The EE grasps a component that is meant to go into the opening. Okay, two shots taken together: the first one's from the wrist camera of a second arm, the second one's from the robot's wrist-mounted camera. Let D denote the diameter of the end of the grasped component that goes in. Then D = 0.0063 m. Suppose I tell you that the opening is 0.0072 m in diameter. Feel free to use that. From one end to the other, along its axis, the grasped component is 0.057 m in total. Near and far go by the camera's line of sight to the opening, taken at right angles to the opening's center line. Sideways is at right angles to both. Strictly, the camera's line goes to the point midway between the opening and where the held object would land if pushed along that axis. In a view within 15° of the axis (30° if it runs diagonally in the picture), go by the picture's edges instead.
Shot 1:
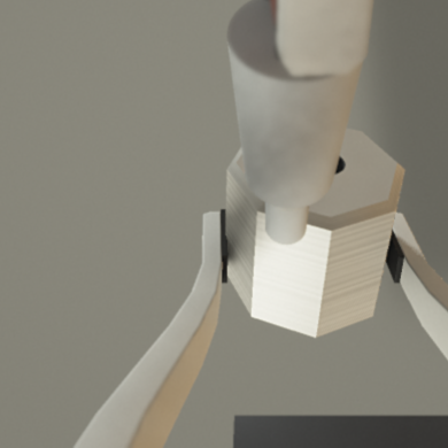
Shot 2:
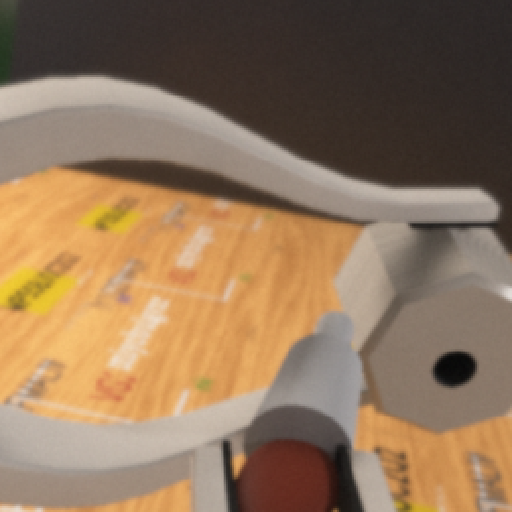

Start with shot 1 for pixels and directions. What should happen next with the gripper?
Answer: Tilt the component's rear end 17° away from the viewer, pivoting on its tip. Shift the component 5.4 mm to the right and 24.3 mm away from the viewer. Then slide it straight in.
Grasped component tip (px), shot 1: (285, 227)
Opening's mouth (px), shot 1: (325, 162)
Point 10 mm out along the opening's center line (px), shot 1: (330, 118)
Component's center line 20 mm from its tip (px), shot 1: (290, 146)
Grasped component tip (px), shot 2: (335, 327)
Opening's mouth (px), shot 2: (454, 369)
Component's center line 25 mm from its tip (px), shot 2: (313, 400)
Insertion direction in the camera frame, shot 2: [0.01, -0.49, 0.87]
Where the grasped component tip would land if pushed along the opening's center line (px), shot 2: (331, 314)
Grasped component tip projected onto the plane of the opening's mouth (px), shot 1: (283, 249)
